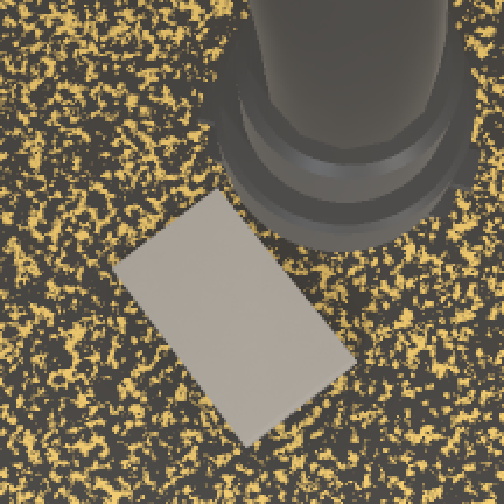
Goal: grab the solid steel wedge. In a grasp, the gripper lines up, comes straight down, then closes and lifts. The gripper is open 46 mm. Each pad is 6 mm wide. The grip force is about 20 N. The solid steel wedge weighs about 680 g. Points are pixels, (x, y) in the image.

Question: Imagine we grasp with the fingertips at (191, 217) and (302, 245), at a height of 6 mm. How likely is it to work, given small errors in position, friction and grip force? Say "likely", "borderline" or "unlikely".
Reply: unlikely
